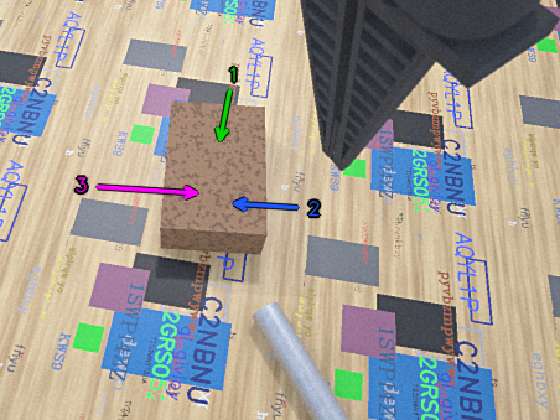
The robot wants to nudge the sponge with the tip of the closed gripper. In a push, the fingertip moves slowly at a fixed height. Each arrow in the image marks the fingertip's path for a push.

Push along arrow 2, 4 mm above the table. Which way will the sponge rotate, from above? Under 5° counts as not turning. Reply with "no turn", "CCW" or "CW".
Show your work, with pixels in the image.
The push goes from (296, 207) to (235, 203).
In the image, it goes mostly left.
The center of mass is at (214, 175). Projected to the push's height, it's at (213, 183).
The push's line passes below the center of mass.
Pushing left, below the center of mass, turns it clockwise.
Answer: CW
